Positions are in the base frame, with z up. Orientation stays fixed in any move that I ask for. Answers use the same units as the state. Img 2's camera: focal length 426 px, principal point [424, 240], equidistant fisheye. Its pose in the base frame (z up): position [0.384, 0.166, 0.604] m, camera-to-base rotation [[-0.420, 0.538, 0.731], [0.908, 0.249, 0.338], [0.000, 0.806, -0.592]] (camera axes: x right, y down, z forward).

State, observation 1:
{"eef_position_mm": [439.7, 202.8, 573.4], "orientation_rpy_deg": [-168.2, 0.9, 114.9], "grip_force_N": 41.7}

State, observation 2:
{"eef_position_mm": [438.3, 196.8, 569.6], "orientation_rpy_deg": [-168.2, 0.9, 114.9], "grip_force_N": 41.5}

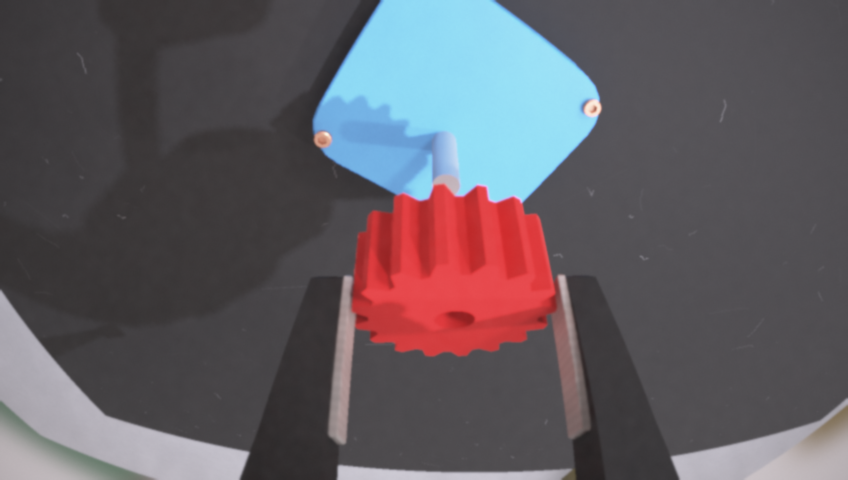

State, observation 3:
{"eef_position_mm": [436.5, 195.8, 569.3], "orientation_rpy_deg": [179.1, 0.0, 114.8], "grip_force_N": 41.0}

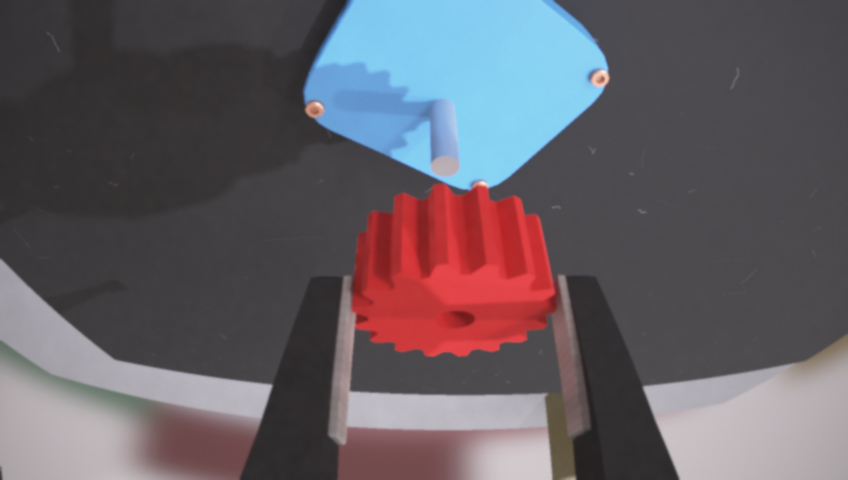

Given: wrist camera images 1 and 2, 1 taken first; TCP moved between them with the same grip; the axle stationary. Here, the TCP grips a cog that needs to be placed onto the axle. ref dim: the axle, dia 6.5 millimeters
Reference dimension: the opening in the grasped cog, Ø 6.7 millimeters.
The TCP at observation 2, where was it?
[438.3, 196.8, 569.6]
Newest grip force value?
41.0 N
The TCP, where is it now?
[436.5, 195.8, 569.3]
